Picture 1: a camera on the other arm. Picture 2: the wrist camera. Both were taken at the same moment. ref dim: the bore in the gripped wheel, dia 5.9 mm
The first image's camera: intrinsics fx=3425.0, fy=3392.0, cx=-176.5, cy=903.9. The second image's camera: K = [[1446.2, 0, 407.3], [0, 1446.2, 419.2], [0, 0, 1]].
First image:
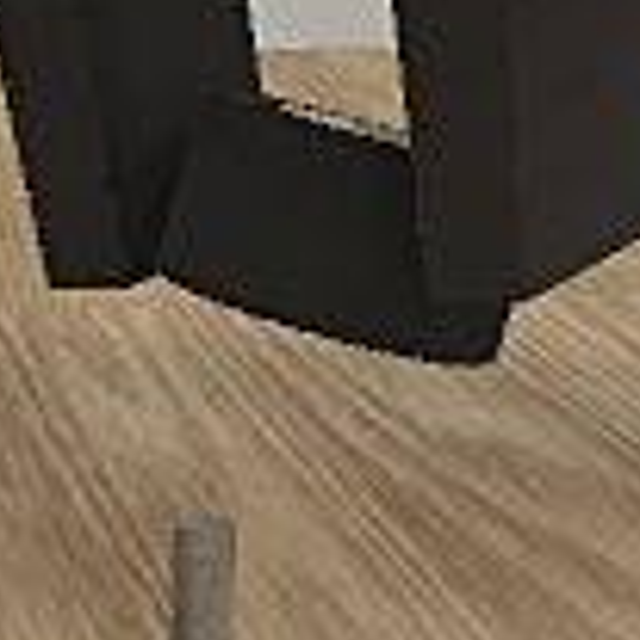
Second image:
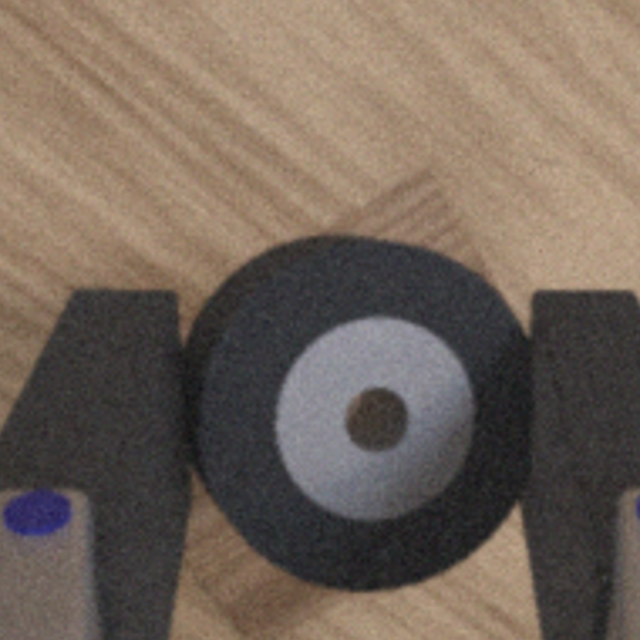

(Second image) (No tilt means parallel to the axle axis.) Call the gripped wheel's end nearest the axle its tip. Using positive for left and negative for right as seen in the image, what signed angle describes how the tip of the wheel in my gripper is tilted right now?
11°
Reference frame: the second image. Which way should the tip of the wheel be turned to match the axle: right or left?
Right
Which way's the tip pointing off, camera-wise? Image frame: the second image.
Away from the camera.
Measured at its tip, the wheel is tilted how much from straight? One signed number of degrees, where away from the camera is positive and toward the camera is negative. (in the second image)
+11°
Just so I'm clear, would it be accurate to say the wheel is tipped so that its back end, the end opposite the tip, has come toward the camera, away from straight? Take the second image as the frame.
Yes
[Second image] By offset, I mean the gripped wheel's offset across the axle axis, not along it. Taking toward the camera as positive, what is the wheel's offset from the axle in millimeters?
24 mm
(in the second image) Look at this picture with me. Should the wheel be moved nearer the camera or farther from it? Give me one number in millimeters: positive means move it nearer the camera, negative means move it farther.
-24 mm
